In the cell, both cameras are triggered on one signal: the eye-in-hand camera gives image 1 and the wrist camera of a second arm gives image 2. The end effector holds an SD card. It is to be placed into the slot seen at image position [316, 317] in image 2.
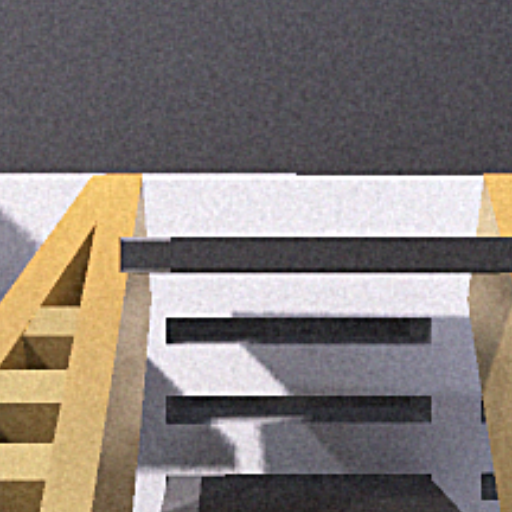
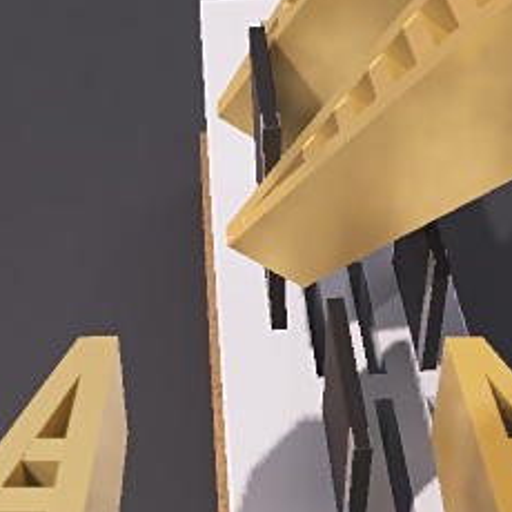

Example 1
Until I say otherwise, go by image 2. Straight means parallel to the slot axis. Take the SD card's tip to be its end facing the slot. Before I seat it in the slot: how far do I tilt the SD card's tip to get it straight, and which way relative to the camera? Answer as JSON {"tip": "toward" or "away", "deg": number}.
{"tip": "toward", "deg": 2}

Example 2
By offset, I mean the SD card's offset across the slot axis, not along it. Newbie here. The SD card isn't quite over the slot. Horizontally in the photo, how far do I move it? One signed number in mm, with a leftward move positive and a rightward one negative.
-6.4 mm

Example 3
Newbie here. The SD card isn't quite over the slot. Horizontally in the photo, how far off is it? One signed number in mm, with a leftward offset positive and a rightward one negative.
+6.4 mm

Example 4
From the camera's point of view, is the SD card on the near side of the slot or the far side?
The near side.

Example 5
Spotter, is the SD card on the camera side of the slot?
Yes

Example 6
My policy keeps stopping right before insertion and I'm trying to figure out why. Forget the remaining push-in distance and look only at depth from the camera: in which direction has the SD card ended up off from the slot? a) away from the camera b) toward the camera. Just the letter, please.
b
